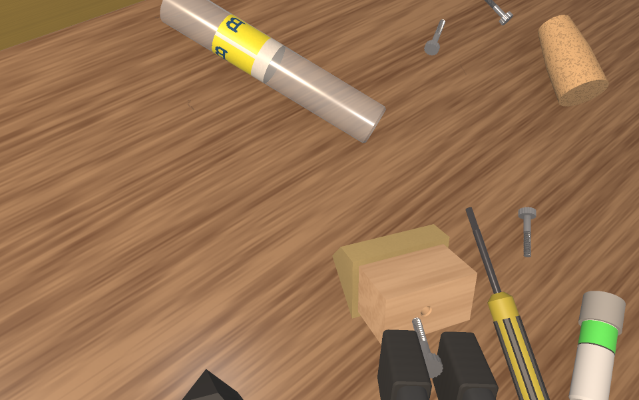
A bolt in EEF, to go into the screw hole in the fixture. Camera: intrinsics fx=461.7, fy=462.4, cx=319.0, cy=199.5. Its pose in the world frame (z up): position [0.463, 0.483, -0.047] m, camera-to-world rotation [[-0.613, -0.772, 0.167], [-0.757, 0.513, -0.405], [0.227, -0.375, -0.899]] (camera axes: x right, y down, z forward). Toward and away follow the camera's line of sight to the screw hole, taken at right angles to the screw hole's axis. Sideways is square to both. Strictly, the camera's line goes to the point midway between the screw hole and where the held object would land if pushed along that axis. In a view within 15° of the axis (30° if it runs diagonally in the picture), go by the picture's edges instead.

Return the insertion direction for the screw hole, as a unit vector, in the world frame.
[0.69, -0.28, -0.67]
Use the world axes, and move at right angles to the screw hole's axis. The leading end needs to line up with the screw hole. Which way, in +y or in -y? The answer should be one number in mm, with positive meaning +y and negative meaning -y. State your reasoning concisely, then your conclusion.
Move right ≈ 4.6 mm, along [0.04, -0.91, 0.42]
Move away from the camera ≈ 2.0 mm, along [-0.72, -0.32, -0.62]
y: 4.6 × -0.91 + 2.0 × -0.32 = -4.8 mm
So: -4.8
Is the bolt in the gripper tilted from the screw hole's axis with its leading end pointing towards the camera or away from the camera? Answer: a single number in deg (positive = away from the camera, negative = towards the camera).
15
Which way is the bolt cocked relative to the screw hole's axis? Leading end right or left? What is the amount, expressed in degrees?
15° right
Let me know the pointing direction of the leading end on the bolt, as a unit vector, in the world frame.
[0.47, -0.58, -0.67]
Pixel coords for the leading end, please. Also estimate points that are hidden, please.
(416, 320)
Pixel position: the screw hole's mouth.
(426, 311)
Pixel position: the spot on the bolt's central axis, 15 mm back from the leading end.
(425, 353)
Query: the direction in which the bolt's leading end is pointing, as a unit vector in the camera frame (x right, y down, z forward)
[0.00, -0.41, 0.91]
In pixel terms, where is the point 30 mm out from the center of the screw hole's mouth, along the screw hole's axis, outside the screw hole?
(485, 377)
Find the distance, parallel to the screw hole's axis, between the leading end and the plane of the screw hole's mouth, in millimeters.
1.9 mm
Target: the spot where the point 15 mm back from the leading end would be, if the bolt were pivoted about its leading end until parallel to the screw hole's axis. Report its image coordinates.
(443, 352)
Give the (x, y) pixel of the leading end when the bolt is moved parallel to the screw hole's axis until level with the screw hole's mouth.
(413, 317)
